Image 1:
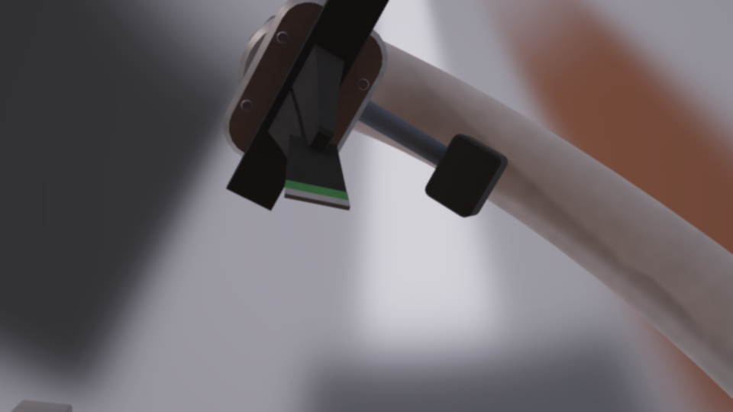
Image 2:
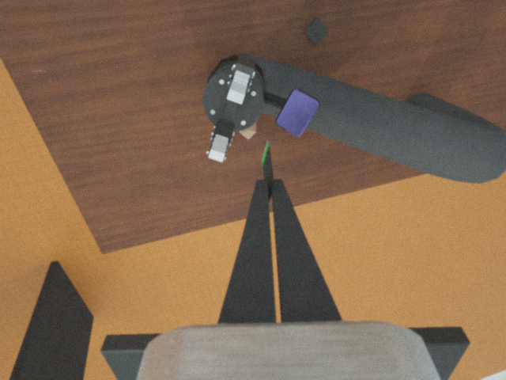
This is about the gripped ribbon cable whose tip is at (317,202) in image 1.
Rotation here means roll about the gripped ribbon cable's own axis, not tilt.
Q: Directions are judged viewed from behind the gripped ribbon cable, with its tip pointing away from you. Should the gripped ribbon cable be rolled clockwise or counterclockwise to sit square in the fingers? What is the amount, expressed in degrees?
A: counterclockwise, 17°
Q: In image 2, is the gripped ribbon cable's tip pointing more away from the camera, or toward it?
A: away
